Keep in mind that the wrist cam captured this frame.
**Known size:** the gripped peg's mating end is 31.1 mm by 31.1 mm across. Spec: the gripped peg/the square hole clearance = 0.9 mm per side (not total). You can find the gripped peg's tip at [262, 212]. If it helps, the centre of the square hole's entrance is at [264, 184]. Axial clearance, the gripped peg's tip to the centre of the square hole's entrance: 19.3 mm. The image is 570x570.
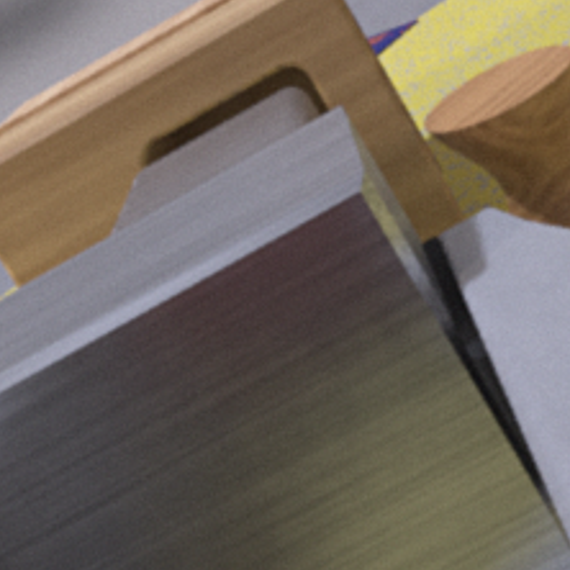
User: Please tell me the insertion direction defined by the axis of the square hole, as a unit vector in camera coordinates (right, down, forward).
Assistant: [-0.02, -0.15, 0.99]
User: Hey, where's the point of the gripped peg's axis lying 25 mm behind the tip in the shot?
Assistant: [262, 269]
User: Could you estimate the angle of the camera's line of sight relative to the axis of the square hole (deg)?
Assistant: 16
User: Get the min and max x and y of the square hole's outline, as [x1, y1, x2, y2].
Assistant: [136, 58, 391, 306]
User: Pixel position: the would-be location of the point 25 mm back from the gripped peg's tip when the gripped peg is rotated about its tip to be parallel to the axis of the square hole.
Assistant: [264, 269]
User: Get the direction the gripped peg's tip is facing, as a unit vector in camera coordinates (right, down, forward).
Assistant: [-0.01, -0.16, 0.99]
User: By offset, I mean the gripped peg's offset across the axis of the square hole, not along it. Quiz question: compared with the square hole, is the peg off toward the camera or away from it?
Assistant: Toward it
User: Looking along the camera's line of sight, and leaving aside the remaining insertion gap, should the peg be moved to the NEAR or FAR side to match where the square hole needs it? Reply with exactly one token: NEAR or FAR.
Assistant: FAR
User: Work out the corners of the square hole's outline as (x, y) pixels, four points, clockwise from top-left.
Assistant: [136, 152], [299, 58], [391, 216], [231, 306]
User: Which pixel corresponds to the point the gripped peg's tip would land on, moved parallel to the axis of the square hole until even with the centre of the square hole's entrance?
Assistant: [262, 179]
